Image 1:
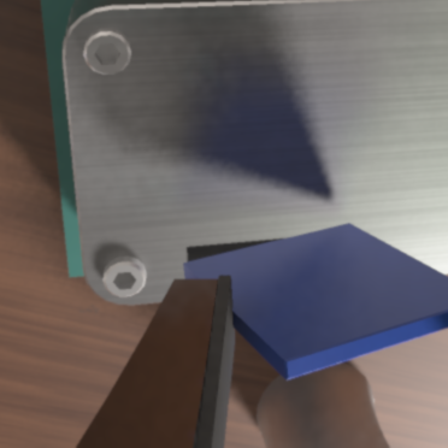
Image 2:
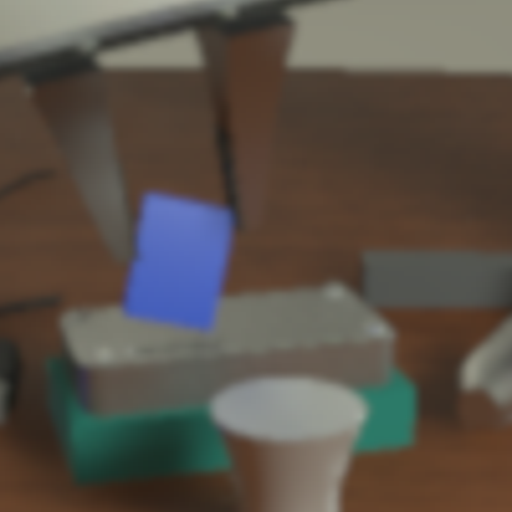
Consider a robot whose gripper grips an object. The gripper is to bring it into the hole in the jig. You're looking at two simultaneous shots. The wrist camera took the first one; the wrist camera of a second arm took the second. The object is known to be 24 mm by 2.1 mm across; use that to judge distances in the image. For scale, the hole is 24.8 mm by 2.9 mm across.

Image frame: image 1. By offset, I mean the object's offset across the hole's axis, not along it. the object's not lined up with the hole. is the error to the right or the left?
to the left
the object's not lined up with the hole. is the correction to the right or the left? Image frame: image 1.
to the right
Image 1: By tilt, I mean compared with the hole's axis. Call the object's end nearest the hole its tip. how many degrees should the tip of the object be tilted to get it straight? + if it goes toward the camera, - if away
+10°
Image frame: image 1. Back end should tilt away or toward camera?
away
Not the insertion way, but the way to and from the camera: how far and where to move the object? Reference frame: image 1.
4 mm farther from the camera
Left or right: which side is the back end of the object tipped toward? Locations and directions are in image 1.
Right
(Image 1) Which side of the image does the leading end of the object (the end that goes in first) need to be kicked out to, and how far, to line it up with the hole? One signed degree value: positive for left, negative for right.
-18°
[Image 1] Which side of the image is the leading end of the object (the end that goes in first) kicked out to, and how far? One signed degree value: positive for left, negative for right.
18°
